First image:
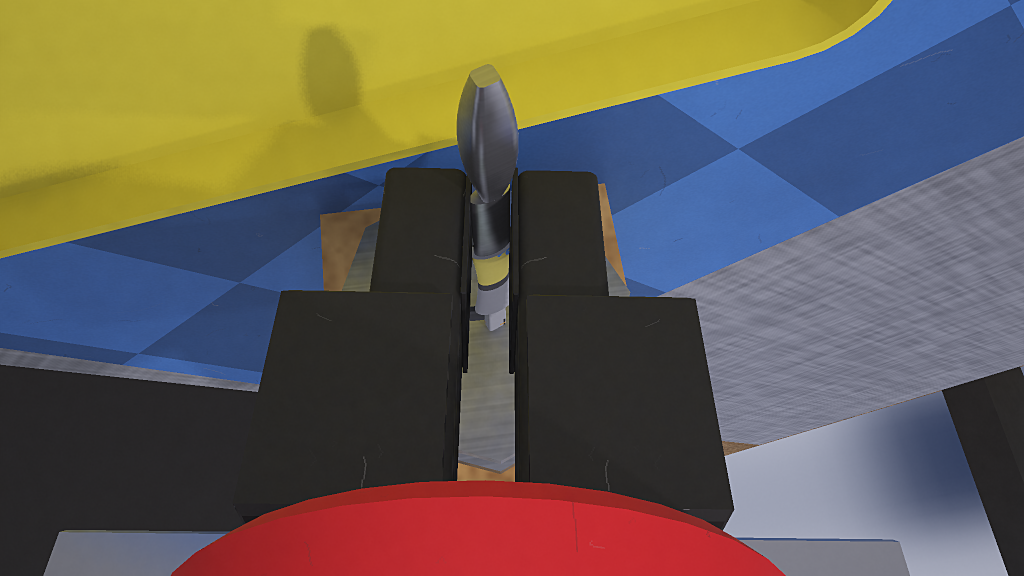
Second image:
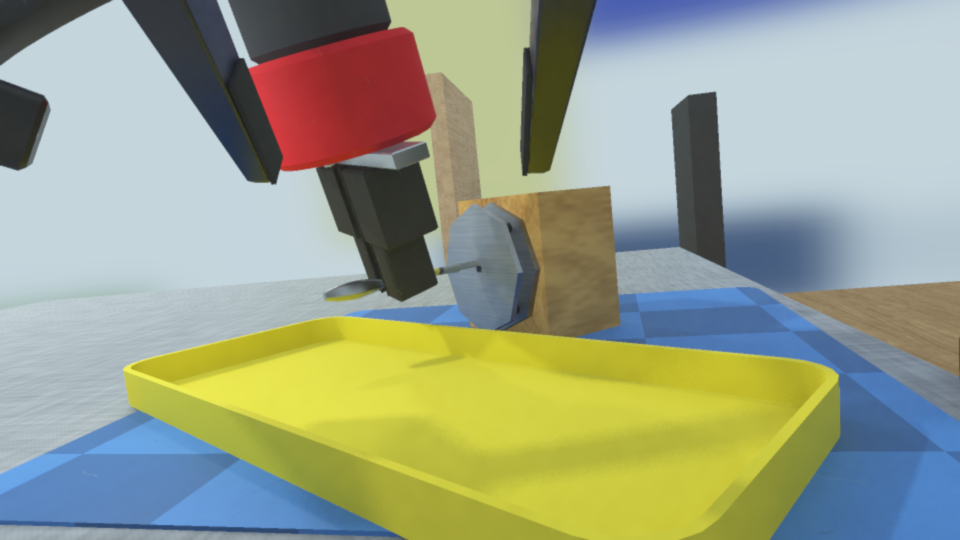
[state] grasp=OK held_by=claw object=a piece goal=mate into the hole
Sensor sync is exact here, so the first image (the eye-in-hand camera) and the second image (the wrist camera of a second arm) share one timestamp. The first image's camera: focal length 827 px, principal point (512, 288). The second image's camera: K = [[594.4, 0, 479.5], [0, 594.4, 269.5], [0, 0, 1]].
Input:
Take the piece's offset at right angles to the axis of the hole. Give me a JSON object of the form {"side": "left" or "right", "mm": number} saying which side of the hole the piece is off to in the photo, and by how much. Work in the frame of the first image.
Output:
{"side": "right", "mm": 3.4}
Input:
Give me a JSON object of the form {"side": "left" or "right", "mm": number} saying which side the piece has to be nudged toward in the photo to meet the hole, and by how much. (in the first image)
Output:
{"side": "left", "mm": 3.4}
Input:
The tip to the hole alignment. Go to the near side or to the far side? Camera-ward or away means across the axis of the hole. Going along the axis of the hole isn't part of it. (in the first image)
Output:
Far side
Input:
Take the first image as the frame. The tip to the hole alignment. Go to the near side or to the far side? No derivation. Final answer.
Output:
Far side
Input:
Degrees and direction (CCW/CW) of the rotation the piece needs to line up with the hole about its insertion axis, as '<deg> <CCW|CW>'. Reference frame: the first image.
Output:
21 CW
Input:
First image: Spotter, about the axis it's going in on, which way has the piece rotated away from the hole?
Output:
Counterclockwise
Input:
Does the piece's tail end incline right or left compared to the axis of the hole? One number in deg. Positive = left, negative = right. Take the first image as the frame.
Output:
1
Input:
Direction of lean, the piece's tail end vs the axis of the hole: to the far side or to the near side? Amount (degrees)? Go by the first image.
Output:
3° to the far side
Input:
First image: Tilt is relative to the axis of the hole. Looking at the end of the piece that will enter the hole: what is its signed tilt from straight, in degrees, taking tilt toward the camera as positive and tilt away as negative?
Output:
3°
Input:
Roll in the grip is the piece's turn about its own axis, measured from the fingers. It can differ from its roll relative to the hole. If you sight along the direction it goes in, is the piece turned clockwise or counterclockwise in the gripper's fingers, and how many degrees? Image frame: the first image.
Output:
Counterclockwise, 29 degrees
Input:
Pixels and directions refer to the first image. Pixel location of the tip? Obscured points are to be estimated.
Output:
(495, 322)
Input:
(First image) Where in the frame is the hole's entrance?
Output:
(478, 313)
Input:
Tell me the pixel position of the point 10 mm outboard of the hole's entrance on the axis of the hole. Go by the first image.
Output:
(477, 293)
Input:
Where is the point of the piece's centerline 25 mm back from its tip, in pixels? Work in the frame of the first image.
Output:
(492, 266)
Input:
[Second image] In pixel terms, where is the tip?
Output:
(474, 263)
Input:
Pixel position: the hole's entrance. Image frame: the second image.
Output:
(479, 269)
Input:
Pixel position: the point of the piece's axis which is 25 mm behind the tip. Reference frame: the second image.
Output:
(430, 273)
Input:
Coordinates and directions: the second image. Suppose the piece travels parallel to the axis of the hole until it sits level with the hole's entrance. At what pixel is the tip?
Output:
(475, 263)
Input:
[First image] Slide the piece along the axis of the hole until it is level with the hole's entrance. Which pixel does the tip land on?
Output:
(495, 323)
